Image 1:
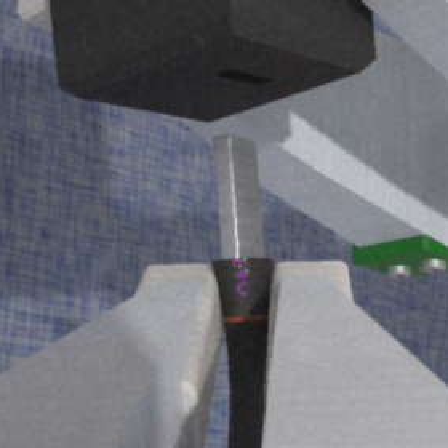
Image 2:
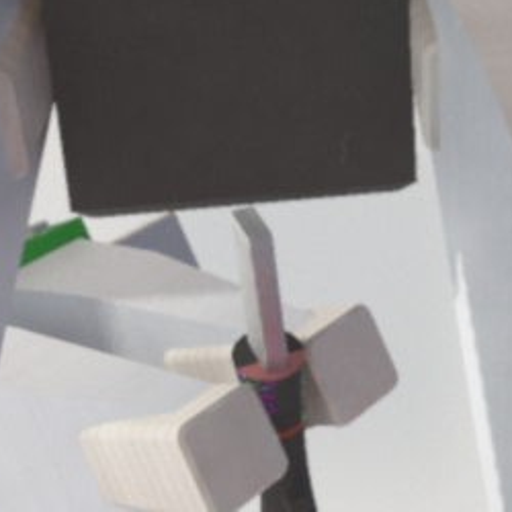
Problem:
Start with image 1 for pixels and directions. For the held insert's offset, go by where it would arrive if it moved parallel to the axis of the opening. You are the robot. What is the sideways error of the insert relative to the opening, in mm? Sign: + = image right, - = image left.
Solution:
-1.6 mm

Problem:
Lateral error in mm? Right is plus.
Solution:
-1.6 mm

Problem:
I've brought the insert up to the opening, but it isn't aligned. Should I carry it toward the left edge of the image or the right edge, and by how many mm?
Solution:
The right edge, 1.6 mm

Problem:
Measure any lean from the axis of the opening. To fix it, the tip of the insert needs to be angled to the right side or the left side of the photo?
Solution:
It needs to be angled to the left side.

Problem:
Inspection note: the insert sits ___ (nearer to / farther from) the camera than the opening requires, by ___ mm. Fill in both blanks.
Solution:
Farther from, 2.7 mm

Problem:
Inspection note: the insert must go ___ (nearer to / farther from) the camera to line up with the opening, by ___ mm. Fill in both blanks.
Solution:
Nearer to, 2.7 mm

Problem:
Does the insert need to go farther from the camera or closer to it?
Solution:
Closer to the camera, by 2.7 mm.

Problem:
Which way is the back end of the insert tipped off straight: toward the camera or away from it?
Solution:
The back end is tipped away from the camera.

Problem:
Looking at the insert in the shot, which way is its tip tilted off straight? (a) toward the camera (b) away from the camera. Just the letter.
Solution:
a
